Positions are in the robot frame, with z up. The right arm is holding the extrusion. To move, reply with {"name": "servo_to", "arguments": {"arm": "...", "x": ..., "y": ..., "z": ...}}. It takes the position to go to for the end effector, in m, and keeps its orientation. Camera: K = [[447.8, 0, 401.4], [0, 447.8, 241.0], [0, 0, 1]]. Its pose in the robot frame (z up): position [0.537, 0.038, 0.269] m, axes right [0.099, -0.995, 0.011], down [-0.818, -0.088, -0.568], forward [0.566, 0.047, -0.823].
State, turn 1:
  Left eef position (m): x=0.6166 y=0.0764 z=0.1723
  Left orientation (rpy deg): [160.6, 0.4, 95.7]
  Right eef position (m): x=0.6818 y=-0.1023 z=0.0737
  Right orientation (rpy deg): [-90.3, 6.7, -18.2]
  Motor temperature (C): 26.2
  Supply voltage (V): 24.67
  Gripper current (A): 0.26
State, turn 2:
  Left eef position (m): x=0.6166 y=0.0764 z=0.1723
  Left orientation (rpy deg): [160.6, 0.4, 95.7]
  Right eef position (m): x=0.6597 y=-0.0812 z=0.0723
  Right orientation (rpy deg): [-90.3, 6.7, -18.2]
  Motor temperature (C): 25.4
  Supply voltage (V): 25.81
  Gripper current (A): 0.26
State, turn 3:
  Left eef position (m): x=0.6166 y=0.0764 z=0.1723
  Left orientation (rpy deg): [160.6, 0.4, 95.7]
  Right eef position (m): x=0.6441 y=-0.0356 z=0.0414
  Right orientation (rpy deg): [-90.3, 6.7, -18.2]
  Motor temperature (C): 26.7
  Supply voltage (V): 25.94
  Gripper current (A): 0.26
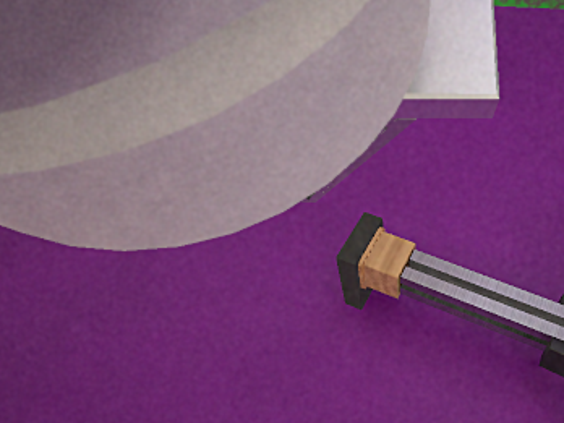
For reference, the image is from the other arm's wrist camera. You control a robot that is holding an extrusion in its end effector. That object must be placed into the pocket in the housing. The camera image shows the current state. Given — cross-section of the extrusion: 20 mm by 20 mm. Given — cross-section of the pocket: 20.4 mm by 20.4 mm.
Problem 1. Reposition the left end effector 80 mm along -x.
{"name": "servo_to", "arguments": {"arm": "left", "x": 0.5366, "y": 0.0764, "z": 0.1723}}
